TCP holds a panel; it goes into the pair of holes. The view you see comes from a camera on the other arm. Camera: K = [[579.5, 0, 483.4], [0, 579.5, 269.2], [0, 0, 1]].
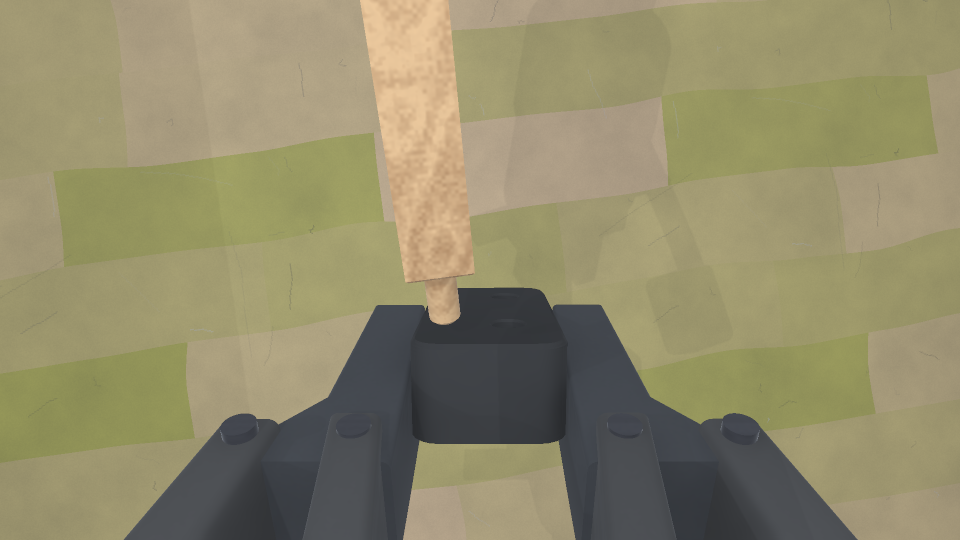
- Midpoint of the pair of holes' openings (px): (505, 308)
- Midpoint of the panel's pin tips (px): (440, 281)
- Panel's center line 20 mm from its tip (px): (425, 167)
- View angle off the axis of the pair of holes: 77.3 degrees
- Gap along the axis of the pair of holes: 7.9 mm
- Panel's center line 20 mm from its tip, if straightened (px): (438, 161)
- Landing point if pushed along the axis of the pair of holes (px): (440, 326)
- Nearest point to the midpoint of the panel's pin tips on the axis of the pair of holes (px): (506, 268)

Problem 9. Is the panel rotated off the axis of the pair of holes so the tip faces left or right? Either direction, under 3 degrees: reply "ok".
Right

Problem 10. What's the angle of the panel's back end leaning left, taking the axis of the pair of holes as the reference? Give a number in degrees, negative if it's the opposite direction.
4.6

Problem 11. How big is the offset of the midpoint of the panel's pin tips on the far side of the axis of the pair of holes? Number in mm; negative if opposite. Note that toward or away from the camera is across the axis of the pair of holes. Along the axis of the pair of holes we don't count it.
-14.2

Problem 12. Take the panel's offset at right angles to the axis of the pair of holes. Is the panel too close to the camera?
Yes.

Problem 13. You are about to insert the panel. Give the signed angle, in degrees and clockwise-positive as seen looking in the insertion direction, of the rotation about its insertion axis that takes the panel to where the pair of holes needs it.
+7.2°

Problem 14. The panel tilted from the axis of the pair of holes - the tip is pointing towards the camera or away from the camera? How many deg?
18.5 degrees away

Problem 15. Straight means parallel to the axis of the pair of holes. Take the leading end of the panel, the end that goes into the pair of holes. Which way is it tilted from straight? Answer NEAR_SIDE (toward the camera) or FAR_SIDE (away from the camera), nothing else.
FAR_SIDE
